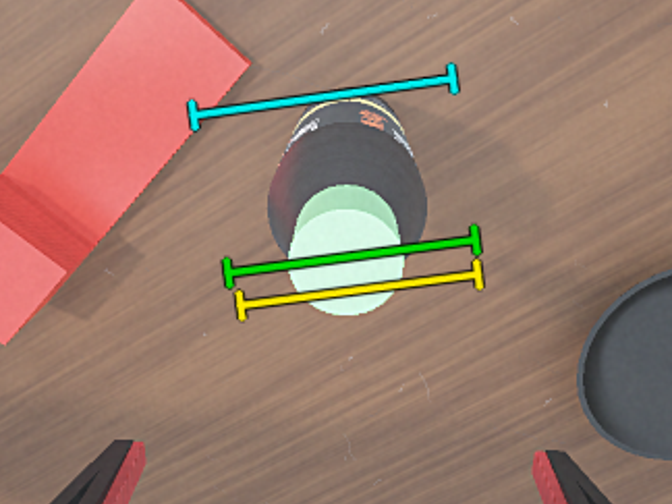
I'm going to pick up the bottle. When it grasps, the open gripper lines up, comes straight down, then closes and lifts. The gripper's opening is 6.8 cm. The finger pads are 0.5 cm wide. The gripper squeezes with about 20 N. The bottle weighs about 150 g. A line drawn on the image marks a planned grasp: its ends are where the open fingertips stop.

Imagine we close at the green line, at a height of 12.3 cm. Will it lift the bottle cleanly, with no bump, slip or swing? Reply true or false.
true
